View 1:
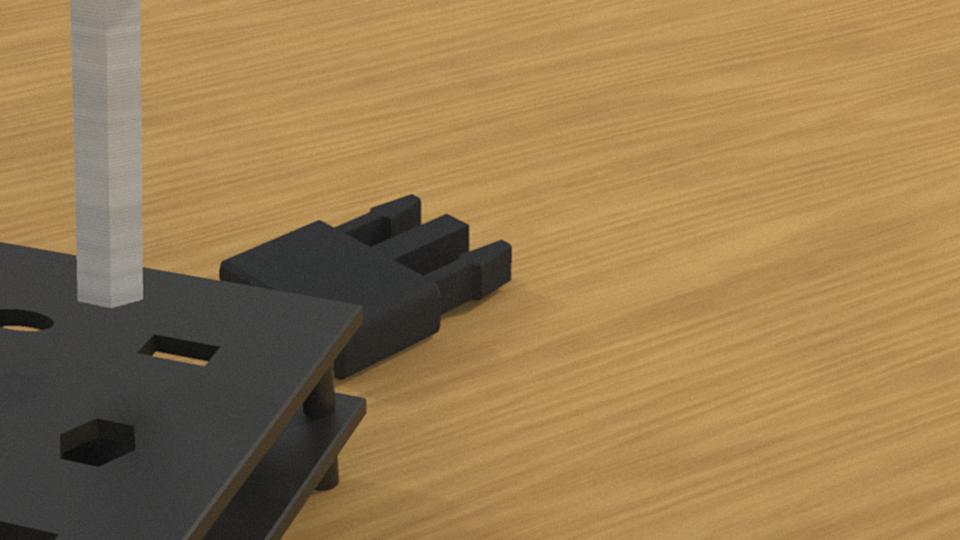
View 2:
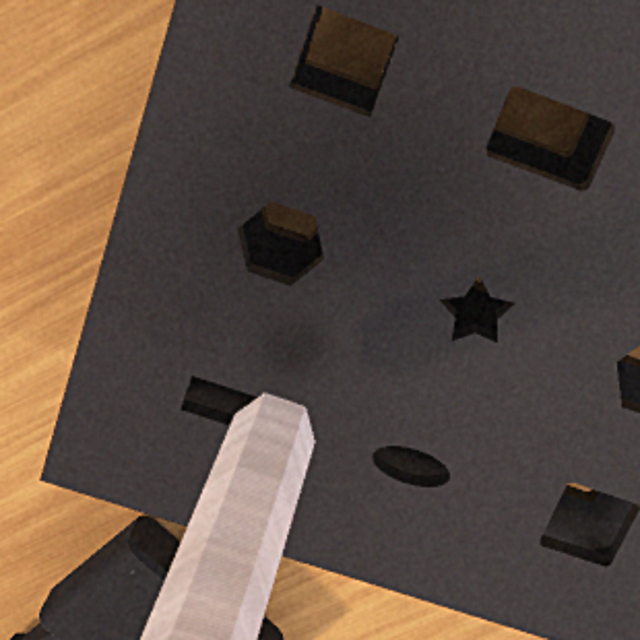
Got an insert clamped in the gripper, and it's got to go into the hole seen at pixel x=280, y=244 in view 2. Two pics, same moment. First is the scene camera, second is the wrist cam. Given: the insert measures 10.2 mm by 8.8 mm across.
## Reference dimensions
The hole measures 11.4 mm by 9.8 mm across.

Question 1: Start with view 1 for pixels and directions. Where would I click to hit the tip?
(109, 293)
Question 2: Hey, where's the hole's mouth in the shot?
(97, 442)
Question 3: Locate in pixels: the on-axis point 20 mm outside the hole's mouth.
(80, 314)
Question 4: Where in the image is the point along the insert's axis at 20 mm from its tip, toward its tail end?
(107, 159)
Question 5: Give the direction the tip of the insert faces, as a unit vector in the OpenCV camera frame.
[-0.07, 0.91, 0.41]
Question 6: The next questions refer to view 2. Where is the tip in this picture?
(275, 427)
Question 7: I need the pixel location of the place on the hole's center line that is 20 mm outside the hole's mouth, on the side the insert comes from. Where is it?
(257, 304)
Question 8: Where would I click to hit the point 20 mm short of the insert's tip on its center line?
(237, 534)
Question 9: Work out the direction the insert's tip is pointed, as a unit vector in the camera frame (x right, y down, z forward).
[0.08, -0.46, 0.88]
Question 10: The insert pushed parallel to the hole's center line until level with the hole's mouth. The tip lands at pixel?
(287, 385)
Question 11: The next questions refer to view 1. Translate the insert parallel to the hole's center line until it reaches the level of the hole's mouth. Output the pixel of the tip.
(118, 362)
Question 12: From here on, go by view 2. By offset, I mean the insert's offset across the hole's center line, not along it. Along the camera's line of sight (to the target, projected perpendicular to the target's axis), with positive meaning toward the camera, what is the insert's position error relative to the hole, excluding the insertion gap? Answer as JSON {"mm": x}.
{"mm": -18.4}
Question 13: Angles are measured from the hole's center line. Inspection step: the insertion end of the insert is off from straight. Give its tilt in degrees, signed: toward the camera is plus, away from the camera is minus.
7.0°
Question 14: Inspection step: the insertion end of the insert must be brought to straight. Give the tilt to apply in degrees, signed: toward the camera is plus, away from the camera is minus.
-7.0°
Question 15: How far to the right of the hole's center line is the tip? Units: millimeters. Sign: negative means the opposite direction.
6.2
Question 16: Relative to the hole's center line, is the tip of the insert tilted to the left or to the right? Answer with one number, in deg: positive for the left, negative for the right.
-2.1
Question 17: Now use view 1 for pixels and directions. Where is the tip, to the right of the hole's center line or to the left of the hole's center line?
right
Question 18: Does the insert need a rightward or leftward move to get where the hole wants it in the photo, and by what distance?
Leftward, 4.2 mm
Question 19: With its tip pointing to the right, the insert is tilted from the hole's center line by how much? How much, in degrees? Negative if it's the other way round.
-5.4
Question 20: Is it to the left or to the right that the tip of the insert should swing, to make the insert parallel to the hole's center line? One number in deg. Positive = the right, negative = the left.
5.4
